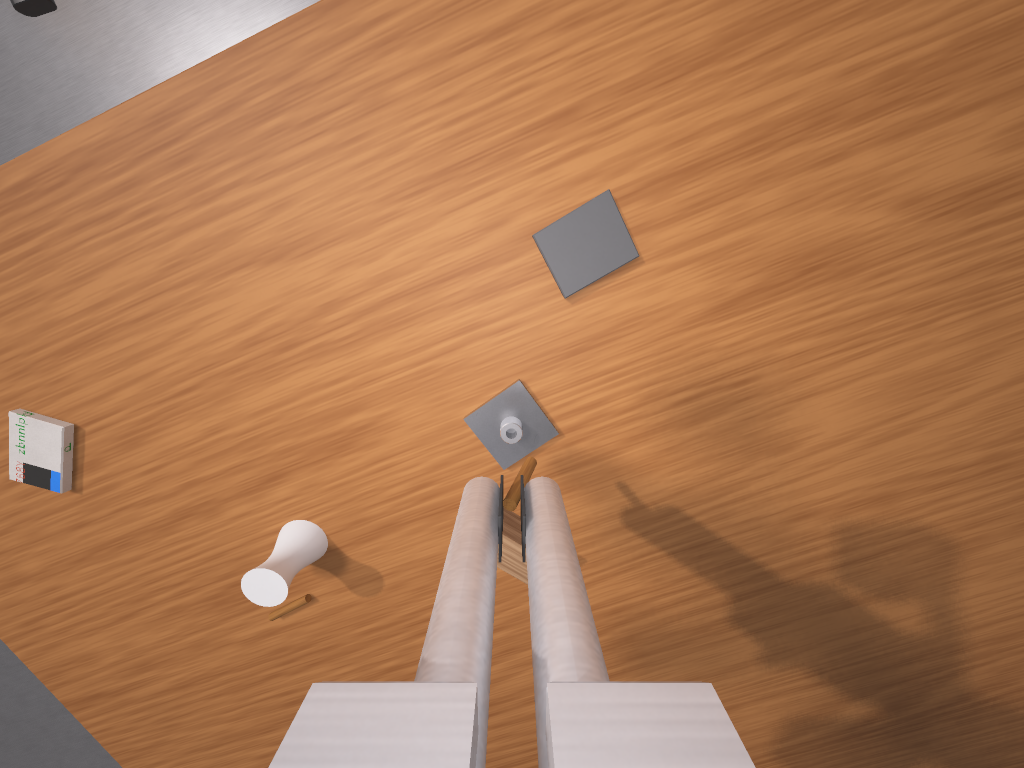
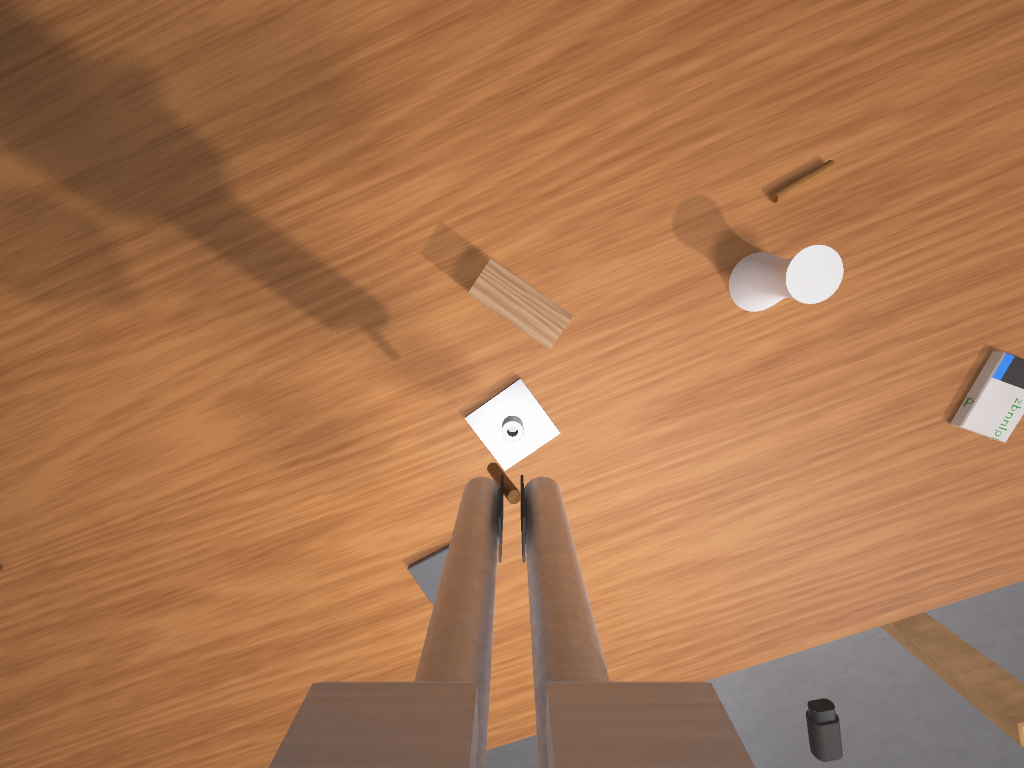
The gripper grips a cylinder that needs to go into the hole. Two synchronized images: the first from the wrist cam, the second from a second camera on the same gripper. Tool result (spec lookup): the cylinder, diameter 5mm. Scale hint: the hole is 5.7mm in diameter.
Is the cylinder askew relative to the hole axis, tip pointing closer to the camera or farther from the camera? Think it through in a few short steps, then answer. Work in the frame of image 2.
Tip at (492, 468)
20 mm back along its center line: (506, 486)
If it were straight, that would be at (490, 491)
The difference has a component of 4.3 px closer to the camera
At about 2.6 px/mm, that's 4.3 / 2.6 = 1.7 mm
Its back end leans asin(1.7 / 20) = 5° that way, so its tip points farther from the camera
Answer: farther
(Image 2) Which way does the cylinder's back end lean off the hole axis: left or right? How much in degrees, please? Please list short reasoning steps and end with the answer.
Tip at (492, 468)
20 mm back along its center line: (506, 486)
If it were straight, that would be at (490, 491)
The difference has a component of 16.4 px right
At about 2.8 px/mm, that's 16.4 / 2.8 = 5.9 mm
Its back end leans asin(5.9 / 20) = 17° that way, so its tip points left
Answer: right, 17 deg
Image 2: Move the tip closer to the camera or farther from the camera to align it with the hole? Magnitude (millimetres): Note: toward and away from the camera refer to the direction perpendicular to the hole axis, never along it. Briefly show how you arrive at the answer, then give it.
Image 2: tip at (492, 468), hole at (512, 431)
Image 1: tip at (531, 462), hole at (511, 433)
Let g be the gap along the axis, d the offset away from image 2's camera, and s the offset to the right in image 2
s ≈ -7.9 mm
In image 2 it looks 14.8 mm out along the axis: 0.31 g + 0.95 d + 0.06 s = 14.8
In image 1 it looks 11.5 mm out along the axis: 0.38 g - 0.92 d - 0.05 s = 11.5
Solving: g = 38.1 mm, d = 3.7 mm
Answer: closer, 3.7 mm
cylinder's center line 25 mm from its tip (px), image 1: (513, 498)
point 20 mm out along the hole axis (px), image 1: (511, 450)
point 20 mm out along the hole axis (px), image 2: (512, 445)
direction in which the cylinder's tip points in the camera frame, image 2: [-0.30, -0.11, 0.95]
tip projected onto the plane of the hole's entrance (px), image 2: (496, 437)
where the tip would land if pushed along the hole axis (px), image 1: (527, 427)
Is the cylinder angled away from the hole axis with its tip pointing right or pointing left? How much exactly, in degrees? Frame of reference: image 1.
right, 17 deg
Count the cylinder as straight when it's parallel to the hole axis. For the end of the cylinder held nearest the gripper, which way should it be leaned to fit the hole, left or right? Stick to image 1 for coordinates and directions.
right
